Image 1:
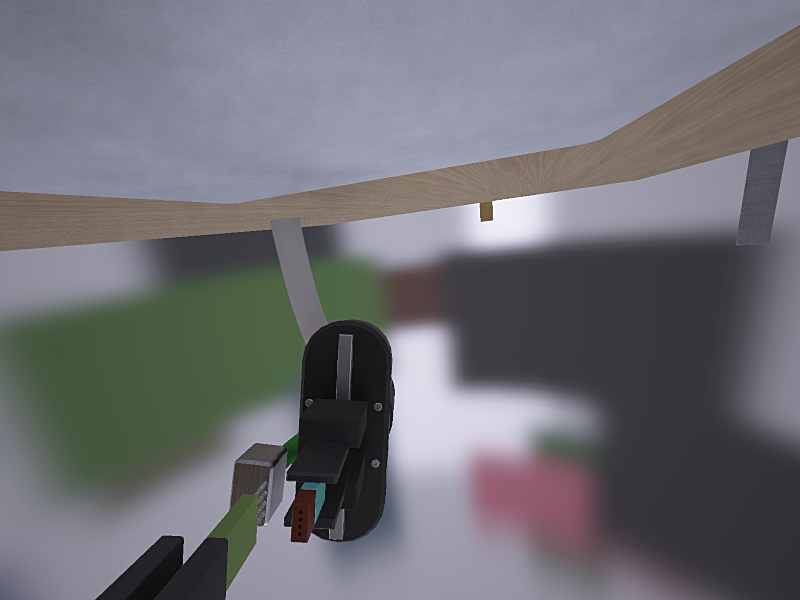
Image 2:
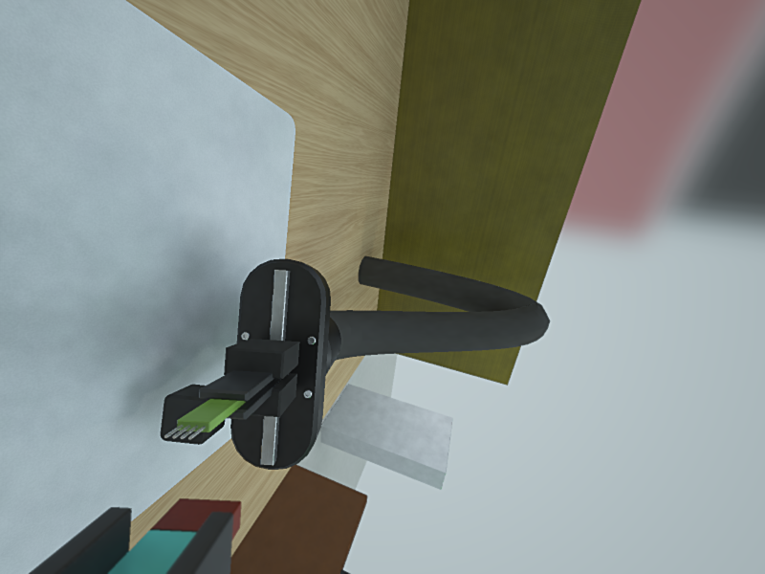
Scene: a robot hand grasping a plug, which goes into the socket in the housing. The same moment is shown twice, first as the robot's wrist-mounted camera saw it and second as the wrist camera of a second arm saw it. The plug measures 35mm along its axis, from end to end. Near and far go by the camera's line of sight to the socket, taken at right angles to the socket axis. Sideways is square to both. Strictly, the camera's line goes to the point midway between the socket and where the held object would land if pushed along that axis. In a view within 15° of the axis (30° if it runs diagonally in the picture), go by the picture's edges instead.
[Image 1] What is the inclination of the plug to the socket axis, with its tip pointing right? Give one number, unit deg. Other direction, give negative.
0
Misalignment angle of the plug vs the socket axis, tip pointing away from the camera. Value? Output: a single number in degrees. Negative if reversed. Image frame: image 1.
0
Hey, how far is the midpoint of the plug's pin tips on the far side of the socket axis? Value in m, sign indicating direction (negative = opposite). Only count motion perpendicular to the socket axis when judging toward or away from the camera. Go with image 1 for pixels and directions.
-0.0232
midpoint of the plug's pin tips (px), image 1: (264, 497)
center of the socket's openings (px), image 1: (299, 523)
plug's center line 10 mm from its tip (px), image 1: (244, 525)
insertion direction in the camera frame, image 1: [0.01, 0.02, 1.00]
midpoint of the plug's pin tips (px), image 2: (178, 437)
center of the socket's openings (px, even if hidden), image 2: (210, 512)
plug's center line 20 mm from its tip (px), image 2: (214, 411)
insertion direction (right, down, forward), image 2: [0.01, -0.01, -1.00]
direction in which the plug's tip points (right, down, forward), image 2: [0.01, -0.01, -1.00]
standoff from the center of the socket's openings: 0.0279 m
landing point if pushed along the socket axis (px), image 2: (89, 502)
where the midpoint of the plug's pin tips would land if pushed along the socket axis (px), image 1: (301, 447)
